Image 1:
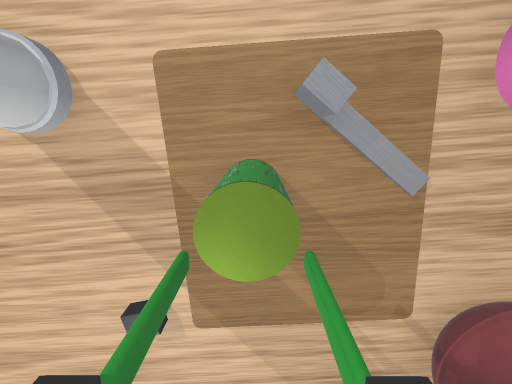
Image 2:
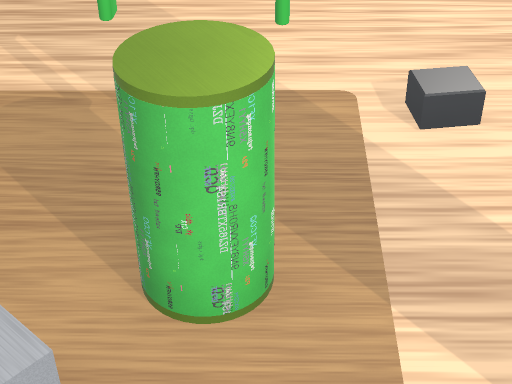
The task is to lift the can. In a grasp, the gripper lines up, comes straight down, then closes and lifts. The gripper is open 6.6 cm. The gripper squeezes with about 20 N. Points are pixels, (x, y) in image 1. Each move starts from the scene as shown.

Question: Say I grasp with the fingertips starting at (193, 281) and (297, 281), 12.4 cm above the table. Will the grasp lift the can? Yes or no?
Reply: No

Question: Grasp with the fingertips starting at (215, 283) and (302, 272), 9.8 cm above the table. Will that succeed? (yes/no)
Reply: no
